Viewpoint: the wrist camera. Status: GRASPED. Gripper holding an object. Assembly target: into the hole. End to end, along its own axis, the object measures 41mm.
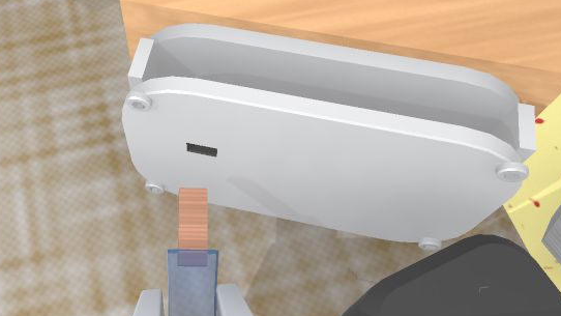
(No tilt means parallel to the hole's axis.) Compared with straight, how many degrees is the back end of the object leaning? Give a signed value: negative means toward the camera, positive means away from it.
+9°
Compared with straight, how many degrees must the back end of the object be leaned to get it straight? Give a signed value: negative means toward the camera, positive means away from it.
-9°
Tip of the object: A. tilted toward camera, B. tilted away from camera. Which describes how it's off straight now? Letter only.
A
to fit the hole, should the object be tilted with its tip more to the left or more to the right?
right
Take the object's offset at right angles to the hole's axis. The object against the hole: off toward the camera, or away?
away
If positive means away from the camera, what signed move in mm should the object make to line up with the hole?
-1.5 mm
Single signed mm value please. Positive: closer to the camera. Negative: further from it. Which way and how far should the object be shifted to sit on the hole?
1.5
